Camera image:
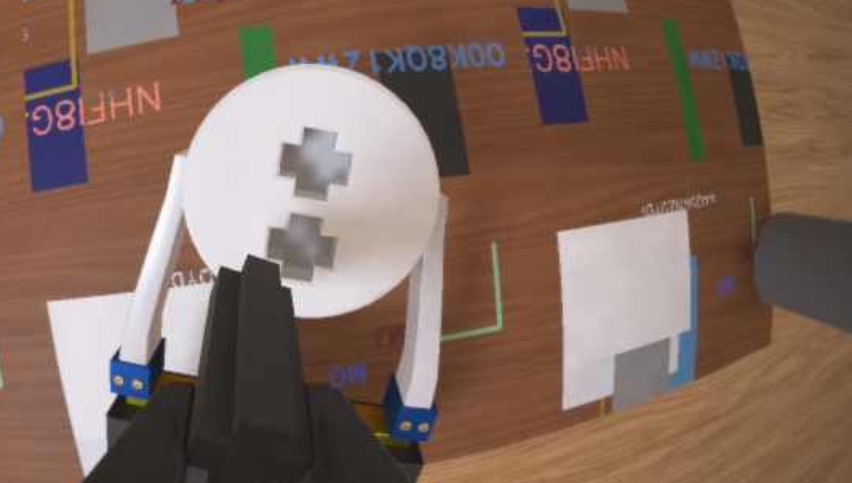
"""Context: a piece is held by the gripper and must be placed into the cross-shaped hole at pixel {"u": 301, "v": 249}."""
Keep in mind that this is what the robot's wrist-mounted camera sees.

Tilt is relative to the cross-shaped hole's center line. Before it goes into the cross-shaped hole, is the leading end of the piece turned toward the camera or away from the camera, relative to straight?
toward

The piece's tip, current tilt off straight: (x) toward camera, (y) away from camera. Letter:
x

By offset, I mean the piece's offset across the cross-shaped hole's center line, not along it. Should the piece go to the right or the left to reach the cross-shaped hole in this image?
The right

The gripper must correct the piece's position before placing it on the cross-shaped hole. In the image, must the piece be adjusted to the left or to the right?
To the right

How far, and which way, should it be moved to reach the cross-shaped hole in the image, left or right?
13.5 mm right

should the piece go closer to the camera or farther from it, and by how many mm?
closer to the camera, 6.4 mm

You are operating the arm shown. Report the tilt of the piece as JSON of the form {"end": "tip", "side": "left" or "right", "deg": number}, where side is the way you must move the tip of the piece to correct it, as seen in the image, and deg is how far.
{"end": "tip", "side": "right", "deg": 6}

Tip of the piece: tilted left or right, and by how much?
Left by 6°

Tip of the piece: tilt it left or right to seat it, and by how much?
Right by 6°

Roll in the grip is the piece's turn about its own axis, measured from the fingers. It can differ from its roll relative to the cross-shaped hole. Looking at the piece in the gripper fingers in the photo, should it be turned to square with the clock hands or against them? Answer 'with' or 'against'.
against

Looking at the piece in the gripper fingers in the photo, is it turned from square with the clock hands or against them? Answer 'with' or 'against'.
with

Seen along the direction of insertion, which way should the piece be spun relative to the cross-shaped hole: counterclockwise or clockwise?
It should be spun counterclockwise.

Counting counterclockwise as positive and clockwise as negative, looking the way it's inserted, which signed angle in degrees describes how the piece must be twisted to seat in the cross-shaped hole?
13°

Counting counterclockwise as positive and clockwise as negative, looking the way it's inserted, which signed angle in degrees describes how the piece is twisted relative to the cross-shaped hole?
-13°
